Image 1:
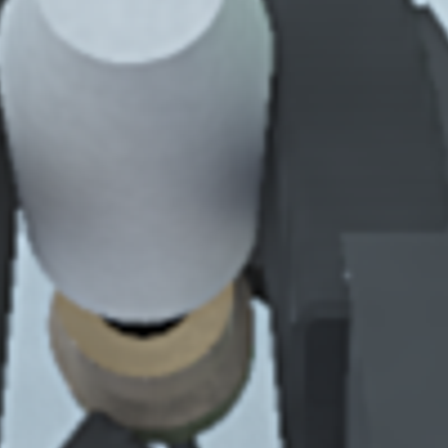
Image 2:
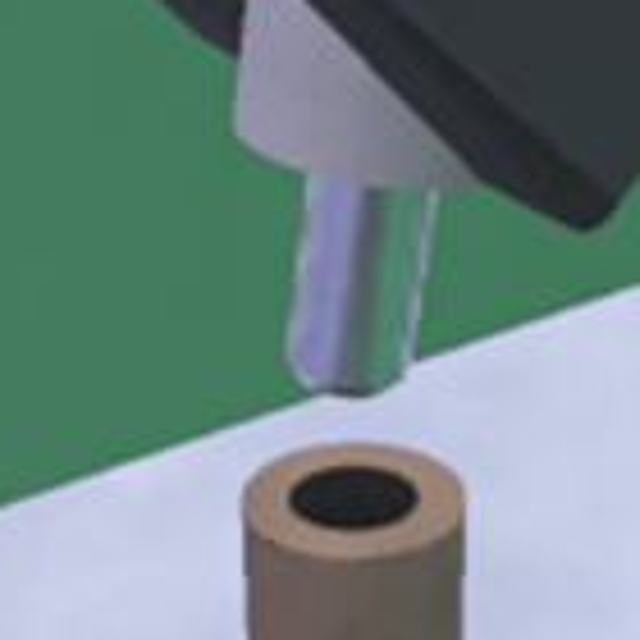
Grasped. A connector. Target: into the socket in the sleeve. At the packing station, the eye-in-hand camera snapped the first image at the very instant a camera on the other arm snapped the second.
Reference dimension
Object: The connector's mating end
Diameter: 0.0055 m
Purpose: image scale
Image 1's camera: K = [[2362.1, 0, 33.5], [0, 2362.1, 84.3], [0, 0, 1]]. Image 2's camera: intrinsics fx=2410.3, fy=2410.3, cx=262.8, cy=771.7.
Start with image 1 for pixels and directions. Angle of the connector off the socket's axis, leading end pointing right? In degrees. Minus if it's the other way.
-1
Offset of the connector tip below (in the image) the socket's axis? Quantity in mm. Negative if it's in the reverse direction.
+1
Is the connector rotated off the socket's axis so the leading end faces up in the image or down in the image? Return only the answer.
down
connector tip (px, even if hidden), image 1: (143, 279)
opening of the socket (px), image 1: (143, 288)
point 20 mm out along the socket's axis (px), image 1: (128, 220)
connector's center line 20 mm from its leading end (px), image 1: (137, 143)
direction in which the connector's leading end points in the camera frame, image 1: [0.06, 0.41, 0.91]
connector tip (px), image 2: (344, 381)
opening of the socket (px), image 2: (353, 498)
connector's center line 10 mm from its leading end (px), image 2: (375, 162)
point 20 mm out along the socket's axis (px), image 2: (349, 77)
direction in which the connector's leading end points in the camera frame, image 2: [-0.11, 0.84, 0.53]
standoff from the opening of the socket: 6 mm
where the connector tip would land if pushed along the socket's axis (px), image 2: (346, 504)
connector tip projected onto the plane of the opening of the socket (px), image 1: (147, 298)
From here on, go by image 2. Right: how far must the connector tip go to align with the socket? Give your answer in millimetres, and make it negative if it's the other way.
0
